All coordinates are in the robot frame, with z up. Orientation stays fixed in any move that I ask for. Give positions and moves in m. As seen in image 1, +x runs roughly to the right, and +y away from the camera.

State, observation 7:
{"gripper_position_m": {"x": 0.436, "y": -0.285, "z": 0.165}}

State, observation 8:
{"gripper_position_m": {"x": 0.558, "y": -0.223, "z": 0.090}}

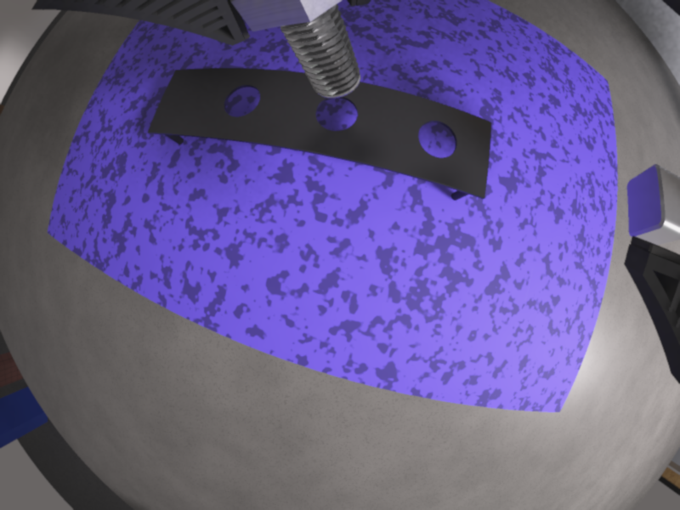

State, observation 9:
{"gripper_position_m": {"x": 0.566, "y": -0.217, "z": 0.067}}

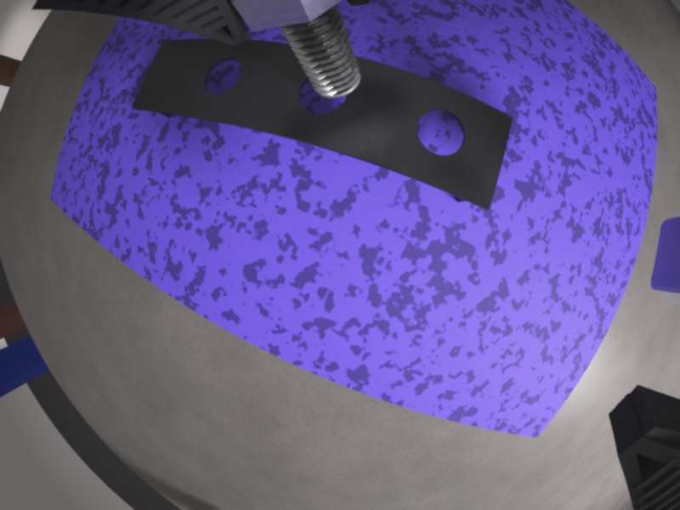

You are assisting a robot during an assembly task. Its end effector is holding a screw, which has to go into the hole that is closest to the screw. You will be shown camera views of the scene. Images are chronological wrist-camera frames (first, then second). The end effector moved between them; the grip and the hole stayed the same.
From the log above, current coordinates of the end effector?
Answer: {"x": 0.566, "y": -0.217, "z": 0.067}
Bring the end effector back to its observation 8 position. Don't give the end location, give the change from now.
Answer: {"x": -0.008, "y": -0.006, "z": 0.023}
